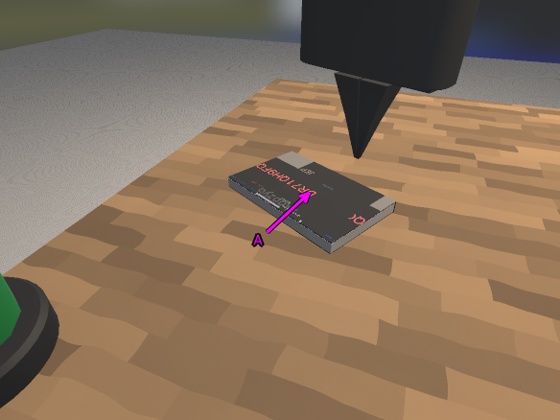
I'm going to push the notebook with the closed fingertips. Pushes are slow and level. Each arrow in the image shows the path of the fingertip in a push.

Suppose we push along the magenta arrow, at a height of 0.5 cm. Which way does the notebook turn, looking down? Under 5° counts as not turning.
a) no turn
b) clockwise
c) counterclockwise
a
